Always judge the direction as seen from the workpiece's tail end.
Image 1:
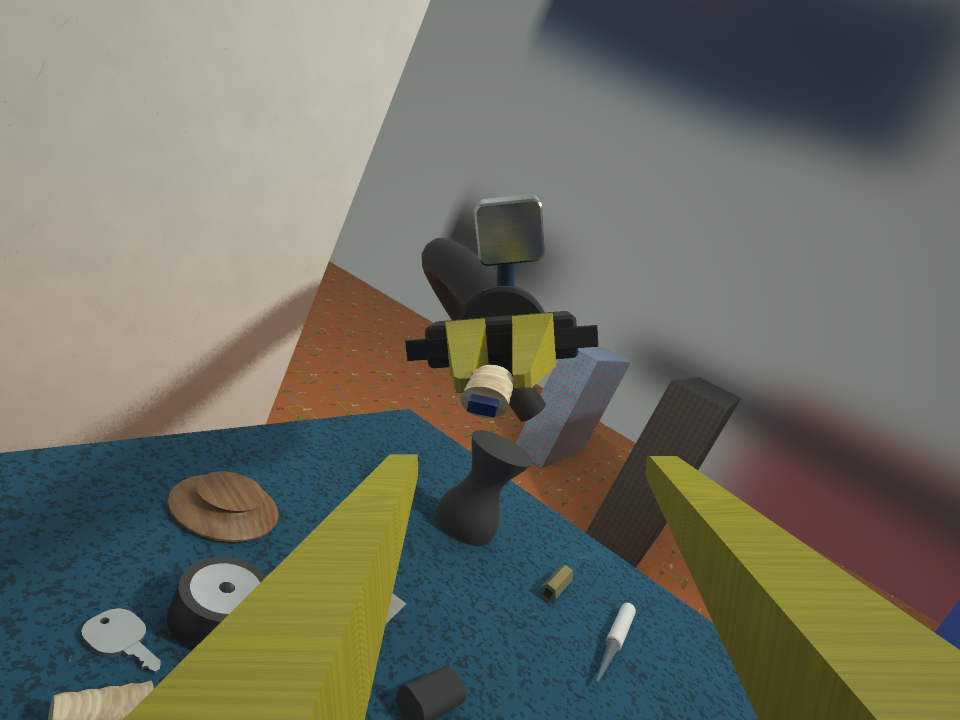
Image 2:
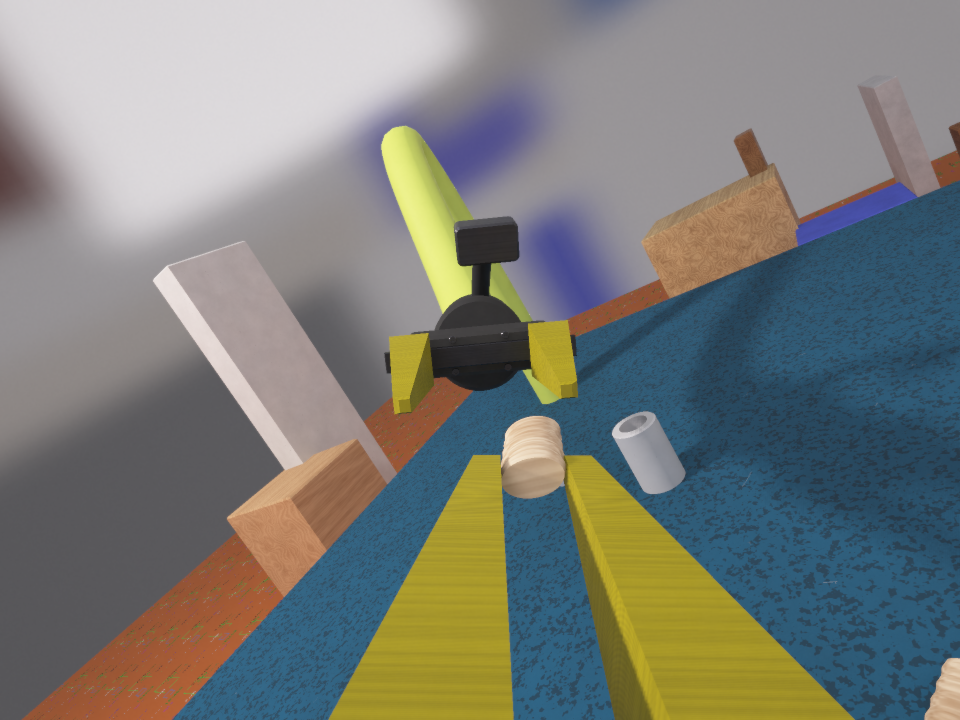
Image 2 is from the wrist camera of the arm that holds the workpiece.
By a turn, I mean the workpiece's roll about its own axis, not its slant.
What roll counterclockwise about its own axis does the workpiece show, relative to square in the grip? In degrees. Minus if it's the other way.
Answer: +15
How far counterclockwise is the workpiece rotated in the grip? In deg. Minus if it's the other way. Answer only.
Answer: +15
